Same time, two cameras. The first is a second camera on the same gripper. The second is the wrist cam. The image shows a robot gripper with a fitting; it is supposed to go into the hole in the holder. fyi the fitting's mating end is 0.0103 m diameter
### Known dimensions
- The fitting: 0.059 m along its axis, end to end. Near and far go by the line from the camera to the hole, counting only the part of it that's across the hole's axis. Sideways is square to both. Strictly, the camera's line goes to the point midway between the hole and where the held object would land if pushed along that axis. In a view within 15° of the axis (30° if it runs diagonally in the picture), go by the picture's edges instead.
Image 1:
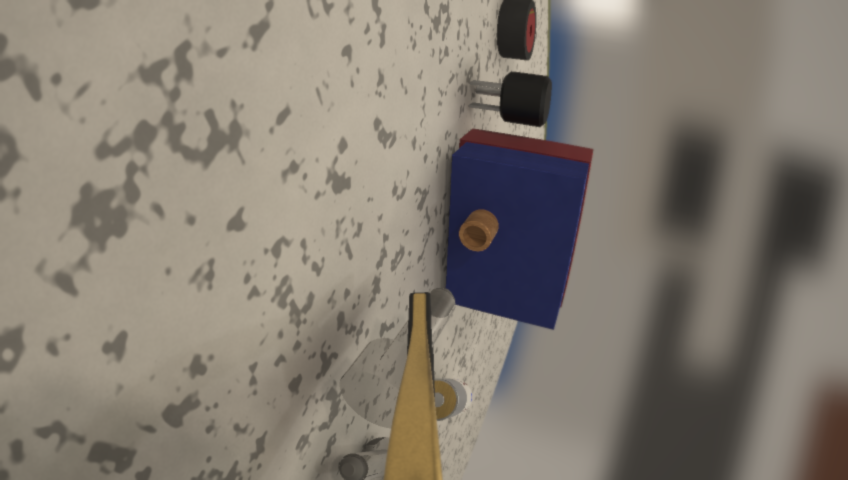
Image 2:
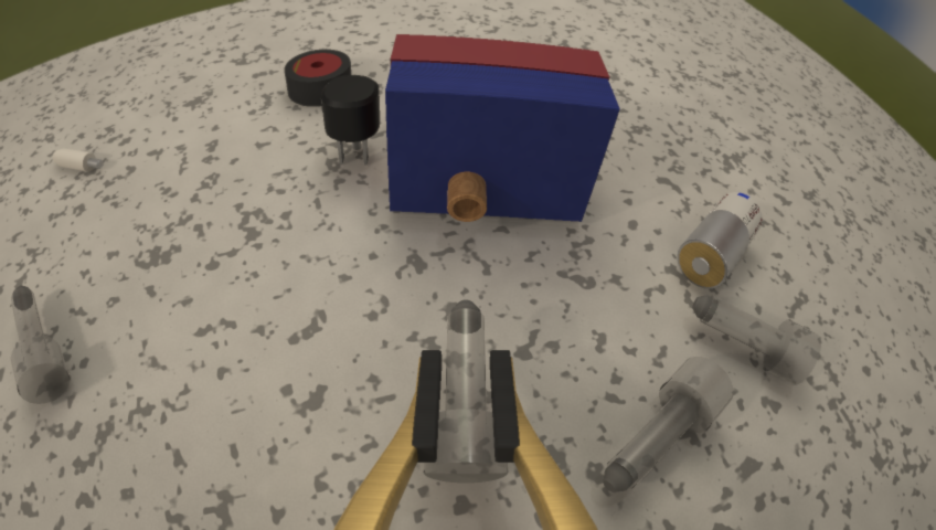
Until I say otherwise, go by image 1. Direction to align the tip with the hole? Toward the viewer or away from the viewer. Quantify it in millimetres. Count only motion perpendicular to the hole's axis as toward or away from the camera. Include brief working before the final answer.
Image 1: tip at [445, 293], hole at [474, 236]
Image 2: tip at [465, 304], hole at [467, 209]
Let g be the gap along the axis, d the offset away from image 1's camera, and s the offset to the right in image 1
s ≈ 3.0 mm
In image 1 it looks 24.7 mm out along the axis: 0.54 g + 0.84 d - 0.01 s = 24.7
In image 2 it looks -0.5 mm across the axis (right is positive): 0.88 d + 0.48 s = -0.5
Solving: g = 49.2 mm, d = -2.2 mm
=> 2.2 mm away
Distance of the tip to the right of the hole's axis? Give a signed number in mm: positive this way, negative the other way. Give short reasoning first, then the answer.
Tip at [445, 293], hole at [474, 236]
Gap along the axis ≈ 48.8 mm
Pushed straight in, it lands at [482, 236]
Its miss has a component of 6.3 px to the right
Scale that way ≈ 2.11 px/mm
Offset = 6.3 / 2.11 = 3.0 mm
=> 3.0
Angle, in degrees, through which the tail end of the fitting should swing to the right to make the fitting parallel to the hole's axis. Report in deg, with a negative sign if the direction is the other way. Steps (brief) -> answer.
Tip at [445, 293]
50 mm back along its center line: [387, 381]
If it were straight, that would be at [387, 381]
The difference has a component of 0.0 px to the left
At about 3.23 px/mm, that's 0.0 / 3.23 = 0.0 mm
Its tail end leans asin(0.0 / 50) = 0° that way
=> 0
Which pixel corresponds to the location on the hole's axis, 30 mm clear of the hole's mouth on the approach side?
[453, 268]
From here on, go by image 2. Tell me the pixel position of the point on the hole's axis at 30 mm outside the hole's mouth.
[467, 267]
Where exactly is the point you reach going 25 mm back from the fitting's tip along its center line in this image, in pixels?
[465, 369]
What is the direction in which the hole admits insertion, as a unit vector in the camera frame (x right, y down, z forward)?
[0.00, -0.79, 0.62]
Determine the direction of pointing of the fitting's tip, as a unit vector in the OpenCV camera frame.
[0.00, -0.79, 0.62]
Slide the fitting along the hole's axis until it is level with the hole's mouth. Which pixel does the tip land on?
[465, 202]
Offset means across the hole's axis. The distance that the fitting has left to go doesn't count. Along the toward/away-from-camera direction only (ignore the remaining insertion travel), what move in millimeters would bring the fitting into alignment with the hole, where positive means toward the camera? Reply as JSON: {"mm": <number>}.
{"mm": -3.7}
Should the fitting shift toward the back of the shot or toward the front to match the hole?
Toward the back
